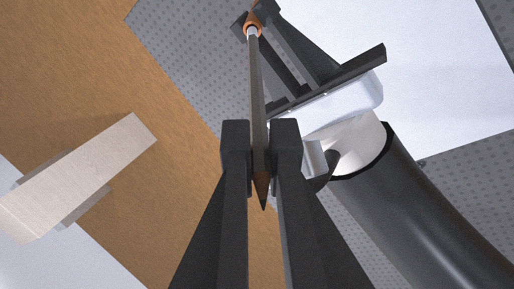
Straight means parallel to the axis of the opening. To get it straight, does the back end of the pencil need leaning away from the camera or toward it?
Away from the camera
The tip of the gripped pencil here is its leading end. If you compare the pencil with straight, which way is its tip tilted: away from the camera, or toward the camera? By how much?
Away from the camera, 13 degrees
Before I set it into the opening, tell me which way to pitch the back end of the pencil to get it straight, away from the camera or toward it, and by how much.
Away from the camera by 13°
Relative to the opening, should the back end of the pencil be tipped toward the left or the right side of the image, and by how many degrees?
Toward the left side, 8 degrees
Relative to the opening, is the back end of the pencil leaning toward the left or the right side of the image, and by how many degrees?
Toward the right side, 8 degrees
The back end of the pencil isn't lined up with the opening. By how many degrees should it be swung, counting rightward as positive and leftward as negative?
-8°
